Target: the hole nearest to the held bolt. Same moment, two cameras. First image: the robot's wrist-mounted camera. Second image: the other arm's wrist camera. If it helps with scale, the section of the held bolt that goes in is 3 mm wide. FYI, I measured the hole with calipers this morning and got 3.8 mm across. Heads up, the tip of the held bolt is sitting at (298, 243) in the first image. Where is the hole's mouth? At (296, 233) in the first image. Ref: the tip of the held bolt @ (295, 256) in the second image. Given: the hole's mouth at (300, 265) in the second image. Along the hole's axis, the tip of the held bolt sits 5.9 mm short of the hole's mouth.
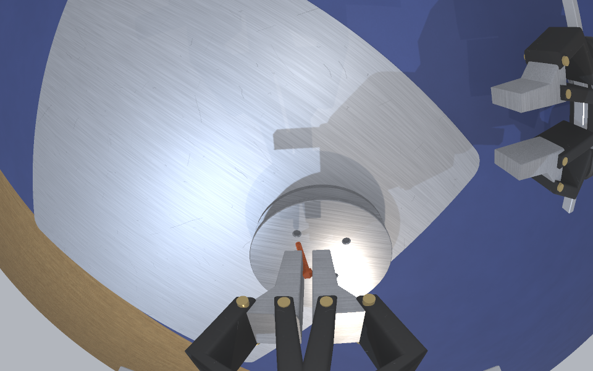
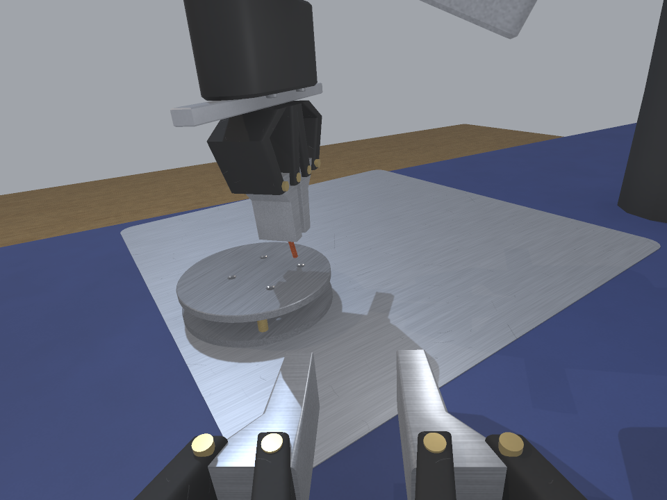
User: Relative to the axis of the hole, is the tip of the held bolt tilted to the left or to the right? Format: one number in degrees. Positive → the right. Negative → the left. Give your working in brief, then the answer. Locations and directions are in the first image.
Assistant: Tip at (298, 243)
20 mm back along its center line: (306, 270)
If it were straight, that would be at (296, 269)
The difference has a component of 10.7 px to the right
At about 2.15 px/mm, that's 10.7 / 2.15 = 5.0 mm
Its rear end leans asin(5.0 / 20) = 14° that way, so its tip points to the left
=> -14
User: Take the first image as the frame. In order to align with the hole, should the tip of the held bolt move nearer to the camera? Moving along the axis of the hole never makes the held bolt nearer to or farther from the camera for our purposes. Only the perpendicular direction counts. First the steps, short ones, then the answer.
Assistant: The first image: tip at (298, 243), hole at (296, 233)
The second image: tip at (295, 256), hole at (300, 265)
Let g be the gap along the axis, d the offset away from the first image's camera, and s the offset to the right in the first image
s ≈ 1.0 mm
In the first image it looks 5.1 mm out along the axis: 0.58 g + 0.81 d - 0.01 s = 5.1
In the second image it looks 5.4 mm out along the axis: 0.89 g + 0.23 d - 0.38 s = 5.4
Solving: g = 6.0 mm, d = 2.0 mm
=> Yes
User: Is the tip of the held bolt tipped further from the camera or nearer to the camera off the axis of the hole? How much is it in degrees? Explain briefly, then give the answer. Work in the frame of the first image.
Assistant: Tip at (298, 243)
20 mm back along its center line: (306, 270)
If it were straight, that would be at (296, 269)
The difference has a component of 0.9 px further from the camera
At about 1.53 px/mm, that's 0.9 / 1.53 = 0.6 mm
Its rear end leans asin(0.6 / 20) = 2° that way, so its tip points nearer to the camera
=> Nearer, 2 degrees
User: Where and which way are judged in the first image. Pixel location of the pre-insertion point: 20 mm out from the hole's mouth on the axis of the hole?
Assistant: (294, 257)
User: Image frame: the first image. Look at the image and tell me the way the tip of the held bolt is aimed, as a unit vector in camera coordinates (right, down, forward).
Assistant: [-0.19, -0.46, 0.87]
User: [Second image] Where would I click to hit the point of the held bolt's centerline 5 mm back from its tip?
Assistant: (293, 249)
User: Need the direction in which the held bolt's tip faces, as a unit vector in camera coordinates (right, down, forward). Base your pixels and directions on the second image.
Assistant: [0.19, 0.78, 0.60]
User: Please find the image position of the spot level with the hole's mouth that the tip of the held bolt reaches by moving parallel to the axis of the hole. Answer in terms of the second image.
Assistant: (296, 265)
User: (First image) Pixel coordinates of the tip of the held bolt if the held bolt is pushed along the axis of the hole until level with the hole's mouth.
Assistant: (298, 237)
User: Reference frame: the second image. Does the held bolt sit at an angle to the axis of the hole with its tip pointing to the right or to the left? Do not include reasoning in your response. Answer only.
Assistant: Right
